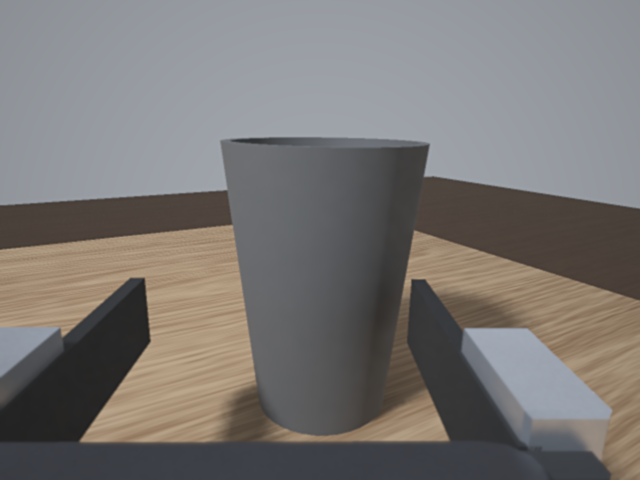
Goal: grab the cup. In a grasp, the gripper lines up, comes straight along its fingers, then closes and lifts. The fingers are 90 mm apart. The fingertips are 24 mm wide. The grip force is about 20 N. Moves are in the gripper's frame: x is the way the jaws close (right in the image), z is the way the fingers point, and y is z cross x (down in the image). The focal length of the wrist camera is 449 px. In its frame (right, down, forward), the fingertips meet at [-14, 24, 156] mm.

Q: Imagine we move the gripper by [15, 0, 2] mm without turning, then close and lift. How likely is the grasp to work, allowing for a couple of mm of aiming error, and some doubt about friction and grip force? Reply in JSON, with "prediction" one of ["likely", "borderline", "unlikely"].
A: {"prediction": "unlikely"}

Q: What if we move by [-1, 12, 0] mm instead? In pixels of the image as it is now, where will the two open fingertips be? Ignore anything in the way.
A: [147, 340] and [402, 341]

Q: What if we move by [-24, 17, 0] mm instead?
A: [84, 353] and [340, 353]

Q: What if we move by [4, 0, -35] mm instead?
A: [116, 363] and [449, 364]

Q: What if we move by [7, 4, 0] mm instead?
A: [169, 320] and [427, 320]

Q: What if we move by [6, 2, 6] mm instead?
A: [171, 309] and [421, 310]

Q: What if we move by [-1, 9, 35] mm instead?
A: [177, 295] and [388, 296]

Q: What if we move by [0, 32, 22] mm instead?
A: [173, 360] and [392, 360]
